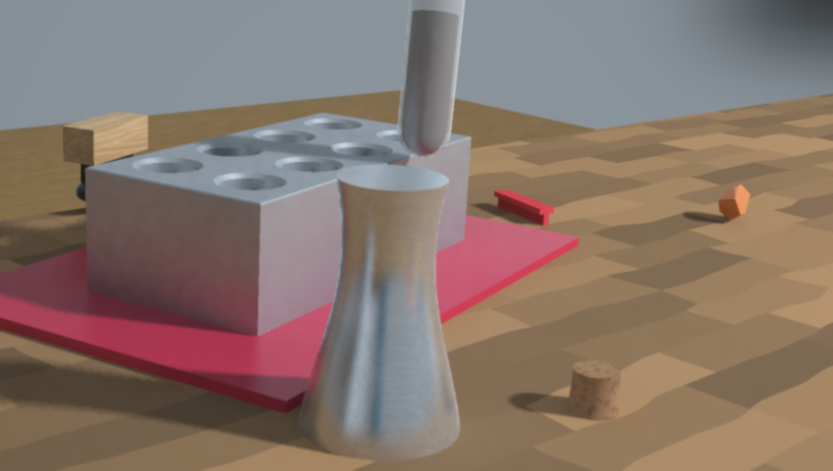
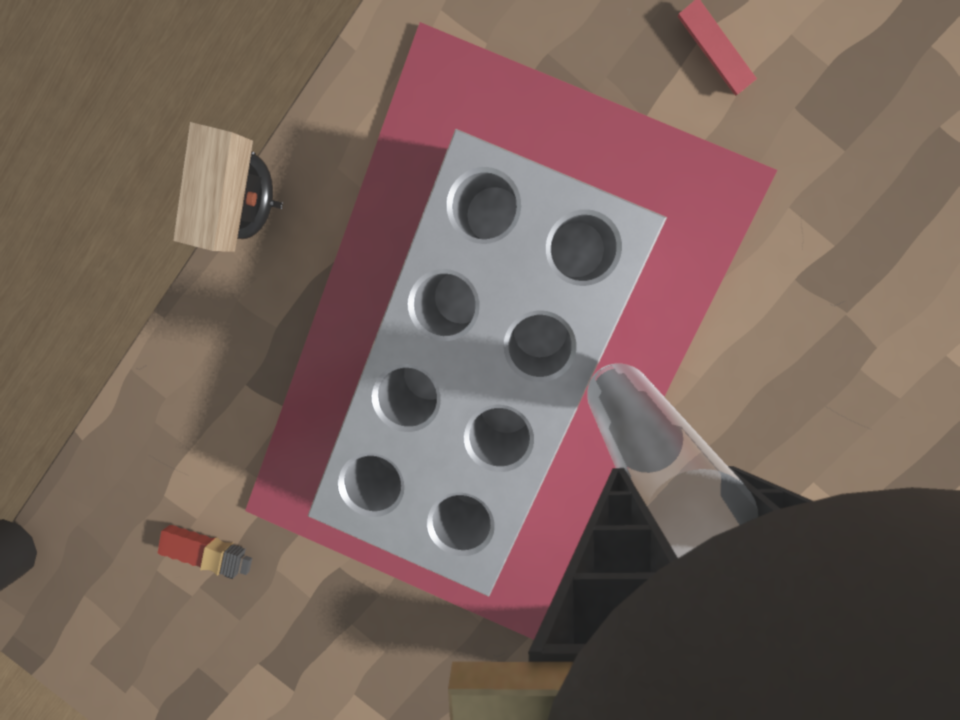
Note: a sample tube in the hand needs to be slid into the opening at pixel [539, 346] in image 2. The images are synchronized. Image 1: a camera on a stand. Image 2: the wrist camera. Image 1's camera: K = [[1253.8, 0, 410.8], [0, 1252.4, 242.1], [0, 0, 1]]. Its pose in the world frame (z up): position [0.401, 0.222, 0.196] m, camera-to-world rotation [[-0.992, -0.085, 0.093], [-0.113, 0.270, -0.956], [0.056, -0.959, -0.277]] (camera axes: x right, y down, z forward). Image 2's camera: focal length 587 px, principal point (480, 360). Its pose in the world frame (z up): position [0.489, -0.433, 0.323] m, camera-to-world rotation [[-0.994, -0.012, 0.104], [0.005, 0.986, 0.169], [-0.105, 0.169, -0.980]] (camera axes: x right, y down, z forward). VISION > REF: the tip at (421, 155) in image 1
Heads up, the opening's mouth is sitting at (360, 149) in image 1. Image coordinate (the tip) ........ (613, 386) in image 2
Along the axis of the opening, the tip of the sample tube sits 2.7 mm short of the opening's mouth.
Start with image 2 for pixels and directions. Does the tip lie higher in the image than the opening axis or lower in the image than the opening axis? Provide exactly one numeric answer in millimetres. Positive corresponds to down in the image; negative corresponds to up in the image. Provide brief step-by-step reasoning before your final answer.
Tip at (613, 386), opening at (539, 346)
Gap along the axis ≈ 2.7 mm
Pushed straight in, it lands at (613, 385)
Its miss has a component of 37.5 px down in the image
Scale that way ≈ 2.22 px/mm
Offset = 37.5 / 2.22 = 16.9 mm
=> 16.9

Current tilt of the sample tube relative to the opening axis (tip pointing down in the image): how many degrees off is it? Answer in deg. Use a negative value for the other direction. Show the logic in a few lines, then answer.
Tip at (613, 386)
50 mm back along its center line: (636, 422)
If it were straight, that would be at (630, 416)
The difference has a component of 5.0 px down in the image
At about 2.72 px/mm, that's 5.0 / 2.72 = 1.8 mm
Its rear end leans asin(1.8 / 50) = 2° that way, so its tip points up in the image
=> -2

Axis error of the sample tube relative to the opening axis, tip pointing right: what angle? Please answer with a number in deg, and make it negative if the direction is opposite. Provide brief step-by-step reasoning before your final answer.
Tip at (613, 386)
50 mm back along its center line: (636, 422)
If it were straight, that would be at (630, 416)
The difference has a component of 6.2 px right
At about 2.87 px/mm, that's 6.2 / 2.87 = 2.2 mm
Its rear end leans asin(2.2 / 50) = 3° that way, so its tip points left
=> -3

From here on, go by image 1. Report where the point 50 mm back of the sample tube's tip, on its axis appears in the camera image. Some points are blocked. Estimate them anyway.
(431, 54)

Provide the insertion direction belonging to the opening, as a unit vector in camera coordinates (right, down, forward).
[-0.06, 0.96, 0.28]

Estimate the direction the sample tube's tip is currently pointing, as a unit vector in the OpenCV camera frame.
[-0.09, 0.94, 0.32]

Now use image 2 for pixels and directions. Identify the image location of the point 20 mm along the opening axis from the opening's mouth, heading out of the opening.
(539, 353)

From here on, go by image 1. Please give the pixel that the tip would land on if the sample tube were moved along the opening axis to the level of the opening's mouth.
(421, 161)

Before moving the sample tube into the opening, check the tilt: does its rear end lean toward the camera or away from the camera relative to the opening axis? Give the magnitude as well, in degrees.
toward, 2°
